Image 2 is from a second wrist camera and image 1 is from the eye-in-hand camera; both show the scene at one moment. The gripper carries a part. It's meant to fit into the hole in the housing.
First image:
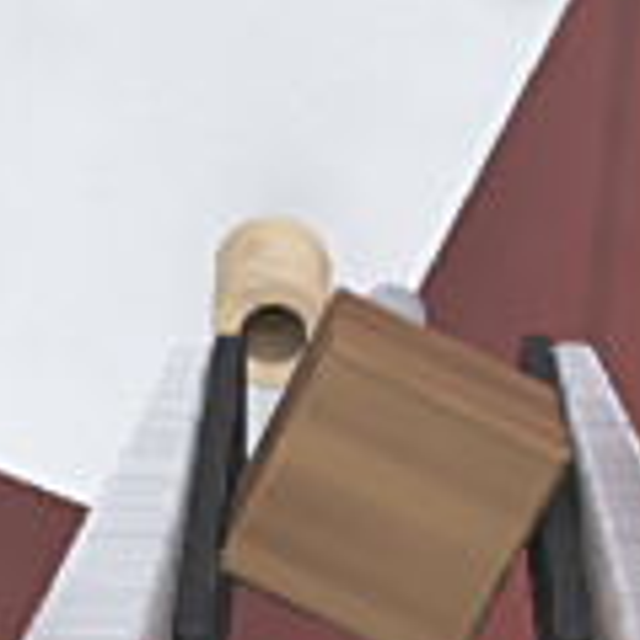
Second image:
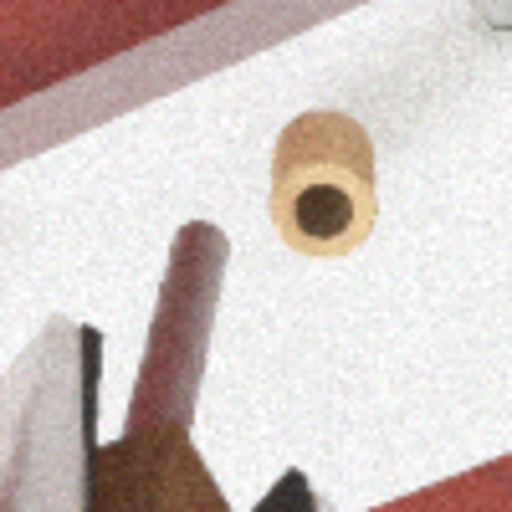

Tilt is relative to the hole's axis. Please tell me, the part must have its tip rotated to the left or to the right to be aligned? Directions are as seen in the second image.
To the left.
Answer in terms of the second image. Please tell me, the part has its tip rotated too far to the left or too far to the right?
Too far to the right.
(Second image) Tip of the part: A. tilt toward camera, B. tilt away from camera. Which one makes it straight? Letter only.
B
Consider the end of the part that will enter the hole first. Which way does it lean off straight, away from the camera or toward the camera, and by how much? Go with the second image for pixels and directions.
Toward the camera, 11°
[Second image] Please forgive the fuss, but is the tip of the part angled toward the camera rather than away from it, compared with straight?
Yes
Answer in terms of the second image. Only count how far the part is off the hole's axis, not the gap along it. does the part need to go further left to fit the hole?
no
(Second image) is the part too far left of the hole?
yes
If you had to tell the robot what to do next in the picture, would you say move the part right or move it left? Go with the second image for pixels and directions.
I'd say move it right.
